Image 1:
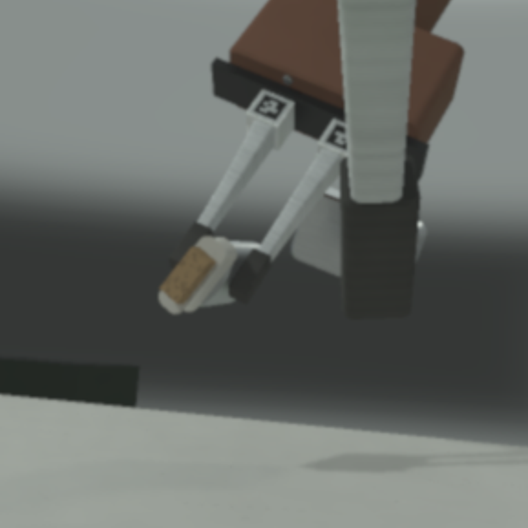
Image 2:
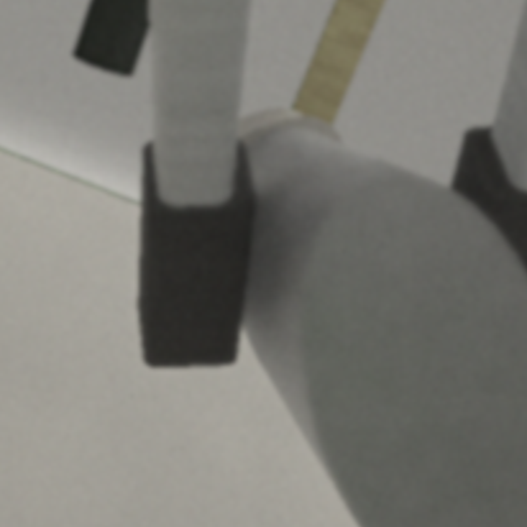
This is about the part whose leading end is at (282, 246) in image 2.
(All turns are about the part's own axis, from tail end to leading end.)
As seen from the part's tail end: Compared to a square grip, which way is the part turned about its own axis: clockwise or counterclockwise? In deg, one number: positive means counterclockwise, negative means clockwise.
16
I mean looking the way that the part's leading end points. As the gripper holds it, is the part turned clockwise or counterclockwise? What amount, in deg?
16° counterclockwise
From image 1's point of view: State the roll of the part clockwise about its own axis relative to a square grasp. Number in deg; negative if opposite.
16
